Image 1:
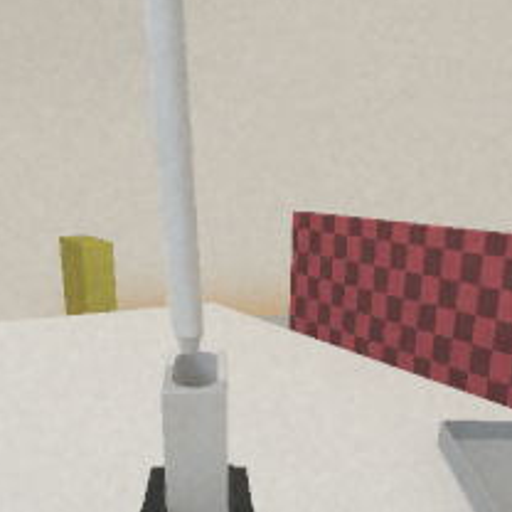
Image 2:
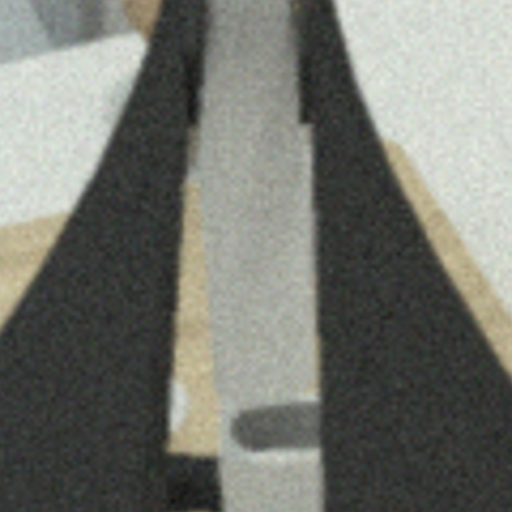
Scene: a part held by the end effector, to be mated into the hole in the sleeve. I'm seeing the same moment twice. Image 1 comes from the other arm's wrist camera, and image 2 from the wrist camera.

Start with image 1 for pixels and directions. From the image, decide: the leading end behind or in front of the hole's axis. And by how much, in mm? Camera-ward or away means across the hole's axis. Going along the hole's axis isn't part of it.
in front, 4 mm
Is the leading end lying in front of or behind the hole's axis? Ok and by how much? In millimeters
in front, 4 mm
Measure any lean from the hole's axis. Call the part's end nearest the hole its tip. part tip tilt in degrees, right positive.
2
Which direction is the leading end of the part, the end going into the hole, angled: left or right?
right
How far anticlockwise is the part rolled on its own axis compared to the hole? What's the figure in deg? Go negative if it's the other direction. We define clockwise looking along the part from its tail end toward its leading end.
8
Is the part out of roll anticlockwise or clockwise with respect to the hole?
anticlockwise
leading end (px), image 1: (187, 346)
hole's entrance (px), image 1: (195, 368)
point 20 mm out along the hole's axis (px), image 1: (193, 264)
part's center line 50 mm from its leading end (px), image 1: (165, 32)
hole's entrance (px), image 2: (290, 426)
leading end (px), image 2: (265, 398)
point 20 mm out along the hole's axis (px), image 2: (283, 348)
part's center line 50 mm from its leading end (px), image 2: (256, 164)
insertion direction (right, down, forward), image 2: [0.04, 0.78, 0.63]
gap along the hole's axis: 6 mm
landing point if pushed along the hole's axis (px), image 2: (267, 419)
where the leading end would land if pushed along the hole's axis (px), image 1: (188, 375)
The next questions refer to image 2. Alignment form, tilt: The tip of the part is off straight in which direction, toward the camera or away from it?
The tip is off straight by 2° toward the camera.
